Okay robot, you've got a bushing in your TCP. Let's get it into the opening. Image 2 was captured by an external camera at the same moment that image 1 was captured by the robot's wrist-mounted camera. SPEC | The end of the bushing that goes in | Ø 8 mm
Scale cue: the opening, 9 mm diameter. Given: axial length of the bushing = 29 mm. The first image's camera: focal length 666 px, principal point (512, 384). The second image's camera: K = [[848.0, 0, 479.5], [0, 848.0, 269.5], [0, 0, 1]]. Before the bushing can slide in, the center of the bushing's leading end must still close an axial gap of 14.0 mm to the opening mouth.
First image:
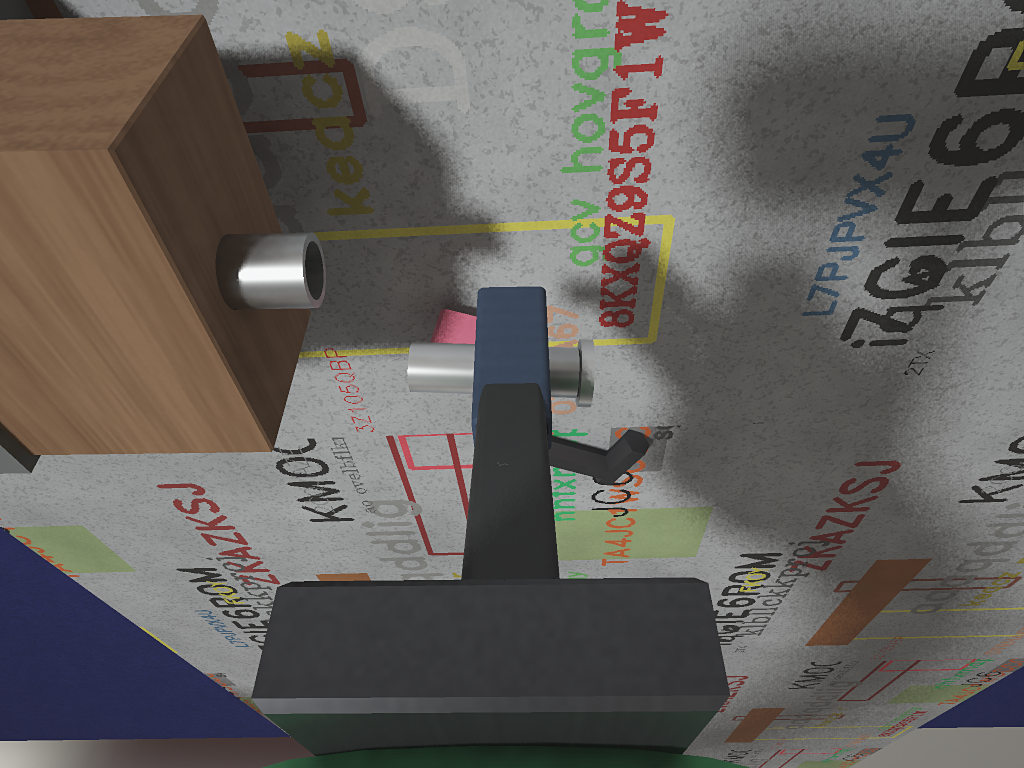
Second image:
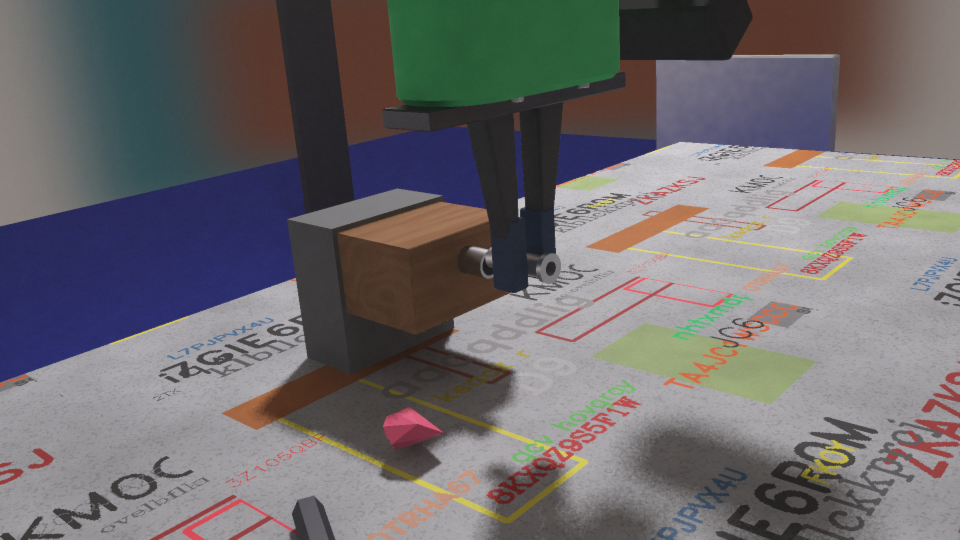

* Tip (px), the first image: (411, 366)
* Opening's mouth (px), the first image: (314, 270)
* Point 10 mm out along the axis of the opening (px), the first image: (379, 269)
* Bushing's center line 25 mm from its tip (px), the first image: (568, 372)
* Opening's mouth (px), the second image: (490, 264)
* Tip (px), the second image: (493, 257)
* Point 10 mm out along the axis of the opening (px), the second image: (509, 268)
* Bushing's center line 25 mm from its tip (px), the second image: (543, 267)
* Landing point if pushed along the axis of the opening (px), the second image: (466, 251)
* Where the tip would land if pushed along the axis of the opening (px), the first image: (324, 368)

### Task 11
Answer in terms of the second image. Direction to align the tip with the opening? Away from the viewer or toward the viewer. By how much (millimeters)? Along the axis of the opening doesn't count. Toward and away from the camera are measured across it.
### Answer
Away, 15.2 mm

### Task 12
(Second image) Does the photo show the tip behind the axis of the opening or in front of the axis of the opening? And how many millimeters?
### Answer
In front, 15.2 mm

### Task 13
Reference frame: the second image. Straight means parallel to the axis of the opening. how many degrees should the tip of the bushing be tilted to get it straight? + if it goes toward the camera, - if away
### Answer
+3.0°

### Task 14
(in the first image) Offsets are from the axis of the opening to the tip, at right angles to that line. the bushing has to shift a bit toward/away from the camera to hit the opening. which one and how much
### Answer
toward, 2.7 mm

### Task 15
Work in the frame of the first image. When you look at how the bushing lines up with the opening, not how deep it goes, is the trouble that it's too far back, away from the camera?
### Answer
Yes
